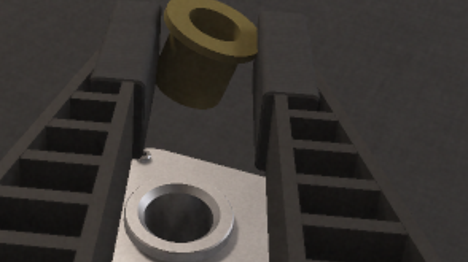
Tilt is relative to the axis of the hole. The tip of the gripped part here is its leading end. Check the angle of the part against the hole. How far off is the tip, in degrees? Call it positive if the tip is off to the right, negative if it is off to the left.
-18°
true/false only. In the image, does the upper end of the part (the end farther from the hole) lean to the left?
false
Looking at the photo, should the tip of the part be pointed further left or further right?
It should be pointed further right.
